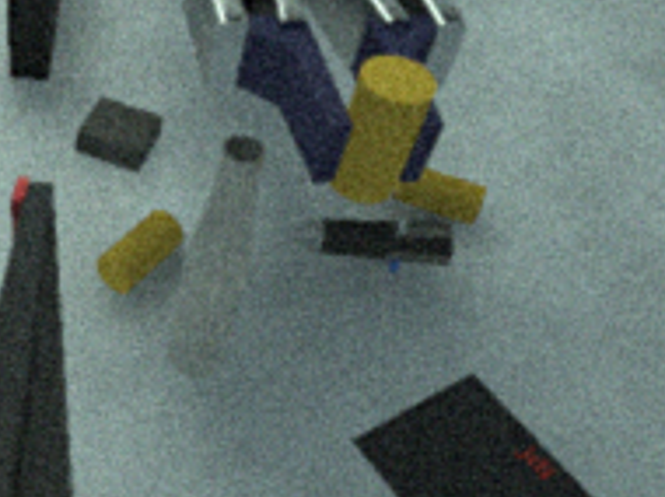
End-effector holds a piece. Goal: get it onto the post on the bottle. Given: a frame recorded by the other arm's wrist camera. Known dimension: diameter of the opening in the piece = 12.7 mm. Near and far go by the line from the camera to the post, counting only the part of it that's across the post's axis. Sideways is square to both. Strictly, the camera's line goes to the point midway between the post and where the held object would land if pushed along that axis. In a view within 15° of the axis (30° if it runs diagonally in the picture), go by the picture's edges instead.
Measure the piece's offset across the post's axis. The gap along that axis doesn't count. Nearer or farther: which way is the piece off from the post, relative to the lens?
Nearer
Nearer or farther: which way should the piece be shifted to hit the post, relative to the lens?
Farther
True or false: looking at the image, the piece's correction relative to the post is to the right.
False
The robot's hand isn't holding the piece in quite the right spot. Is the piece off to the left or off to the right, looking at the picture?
It's off to the right.
